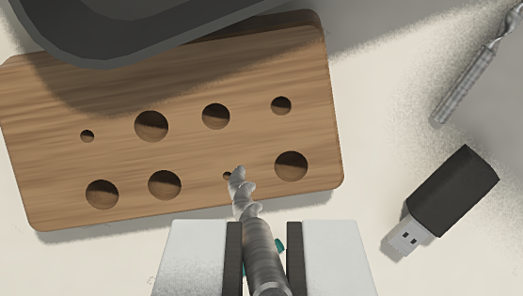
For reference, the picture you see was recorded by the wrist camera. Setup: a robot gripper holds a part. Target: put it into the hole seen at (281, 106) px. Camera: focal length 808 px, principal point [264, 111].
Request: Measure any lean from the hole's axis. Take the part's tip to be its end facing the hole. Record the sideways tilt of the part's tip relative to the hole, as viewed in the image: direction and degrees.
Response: Left, 6°
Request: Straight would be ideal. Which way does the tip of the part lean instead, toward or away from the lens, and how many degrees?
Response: Away from the lens, 9°
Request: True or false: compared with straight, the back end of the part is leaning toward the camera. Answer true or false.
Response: true
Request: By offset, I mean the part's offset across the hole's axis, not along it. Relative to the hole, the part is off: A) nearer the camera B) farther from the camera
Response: A
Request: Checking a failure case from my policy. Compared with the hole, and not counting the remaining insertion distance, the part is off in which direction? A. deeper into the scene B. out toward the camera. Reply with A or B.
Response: B
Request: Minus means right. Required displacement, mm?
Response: -9.7 mm
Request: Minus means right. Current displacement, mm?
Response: 9.7 mm
